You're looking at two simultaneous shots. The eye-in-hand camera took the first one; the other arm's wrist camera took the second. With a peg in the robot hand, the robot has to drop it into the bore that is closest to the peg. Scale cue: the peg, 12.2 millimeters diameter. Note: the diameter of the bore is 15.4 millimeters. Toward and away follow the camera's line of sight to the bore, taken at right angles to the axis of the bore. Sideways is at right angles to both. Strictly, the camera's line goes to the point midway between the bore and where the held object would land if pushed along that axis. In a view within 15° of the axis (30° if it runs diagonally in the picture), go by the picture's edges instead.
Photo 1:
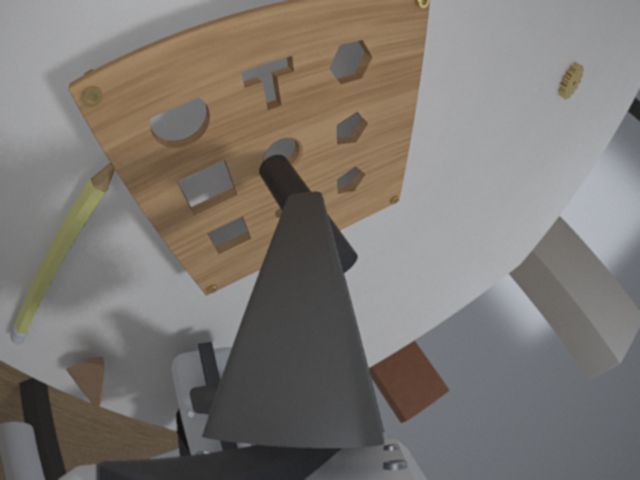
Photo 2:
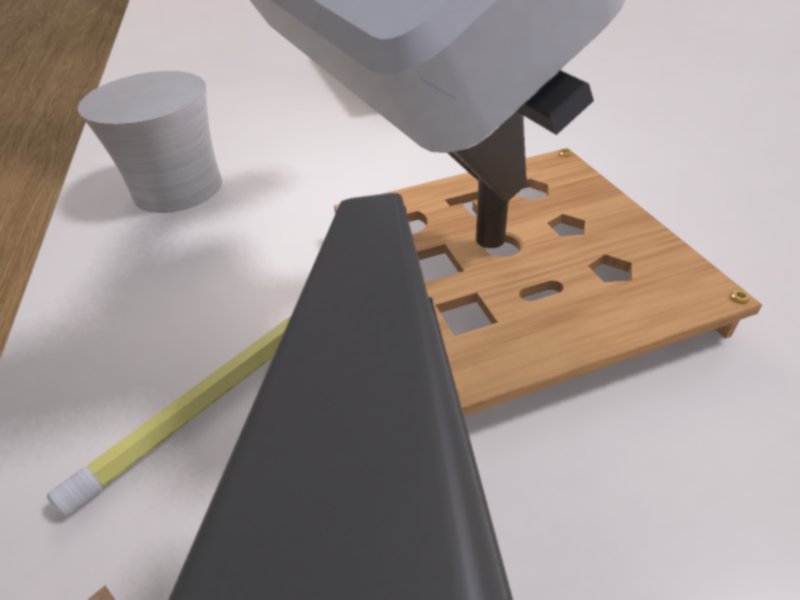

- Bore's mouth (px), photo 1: [283, 156]
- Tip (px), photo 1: [273, 167]
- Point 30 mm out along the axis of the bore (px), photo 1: [320, 205]
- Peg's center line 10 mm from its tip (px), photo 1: [284, 183]
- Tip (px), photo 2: [490, 239]
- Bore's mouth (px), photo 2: [502, 243]
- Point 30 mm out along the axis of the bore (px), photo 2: [508, 182]
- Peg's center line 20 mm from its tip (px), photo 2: [493, 198]
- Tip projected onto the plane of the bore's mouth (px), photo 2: [489, 247]
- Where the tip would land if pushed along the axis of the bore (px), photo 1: [269, 161]
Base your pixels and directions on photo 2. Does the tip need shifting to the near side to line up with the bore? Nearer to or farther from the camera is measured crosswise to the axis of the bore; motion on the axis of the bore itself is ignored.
No
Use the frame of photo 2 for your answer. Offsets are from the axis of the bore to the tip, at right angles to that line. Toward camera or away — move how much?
3.0 mm away from the camera.
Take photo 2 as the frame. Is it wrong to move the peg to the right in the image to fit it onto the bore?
No
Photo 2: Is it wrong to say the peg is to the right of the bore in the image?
Yes
